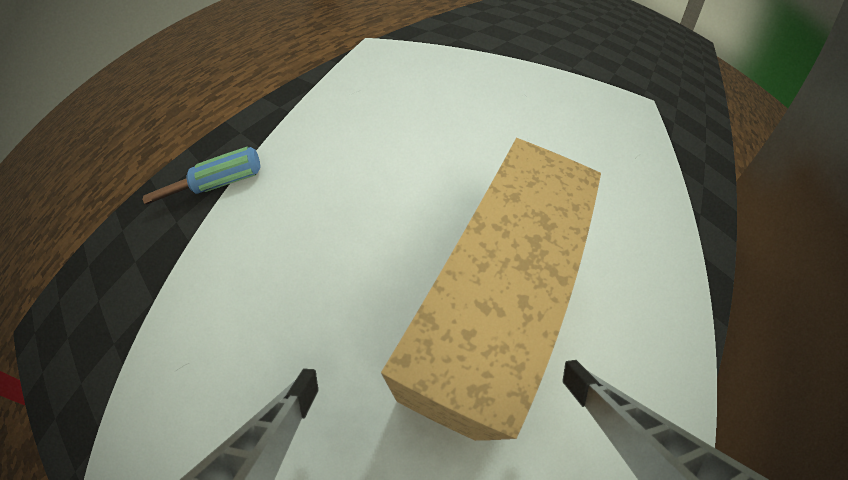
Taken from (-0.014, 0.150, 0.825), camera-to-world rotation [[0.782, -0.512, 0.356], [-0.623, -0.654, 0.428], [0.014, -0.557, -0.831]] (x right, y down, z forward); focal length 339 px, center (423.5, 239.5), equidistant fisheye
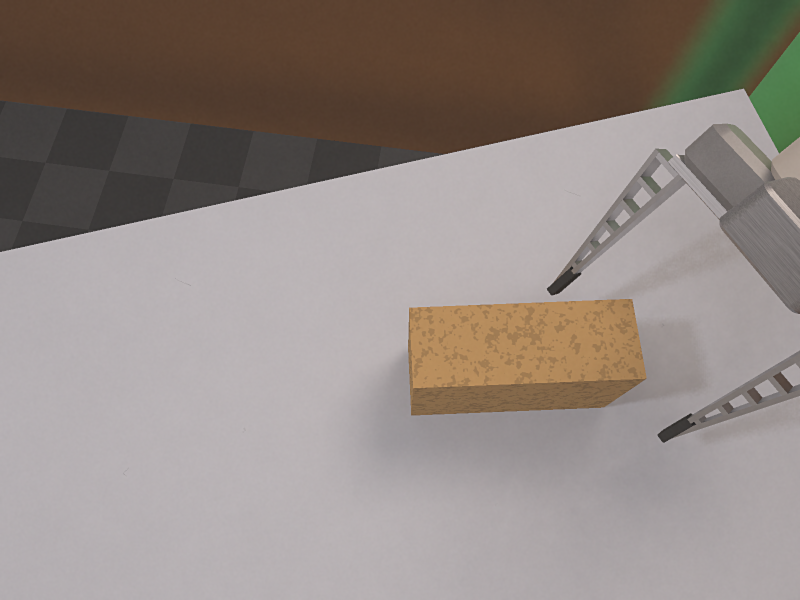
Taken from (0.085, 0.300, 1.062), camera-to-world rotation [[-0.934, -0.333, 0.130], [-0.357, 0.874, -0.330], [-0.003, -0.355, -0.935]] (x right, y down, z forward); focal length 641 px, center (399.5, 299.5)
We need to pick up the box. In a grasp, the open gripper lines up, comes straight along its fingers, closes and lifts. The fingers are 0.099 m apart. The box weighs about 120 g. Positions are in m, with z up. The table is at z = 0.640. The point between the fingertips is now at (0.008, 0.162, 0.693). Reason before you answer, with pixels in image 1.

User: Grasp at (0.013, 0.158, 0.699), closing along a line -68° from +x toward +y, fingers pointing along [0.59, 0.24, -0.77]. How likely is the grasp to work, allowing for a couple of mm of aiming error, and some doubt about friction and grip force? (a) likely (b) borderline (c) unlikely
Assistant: Open fingertips: (350, 318) and (576, 430)
Their height above the table: 0.059 m
Way in: clear.
The fingers overlap it by 0.026 m from their tips.
Width at the pads: 0.046 m
Once gripped, the pads press on it head-on.
Weight: about 120 g
Center of mass: (500, 294)
The pads can hold that.
Answer: a
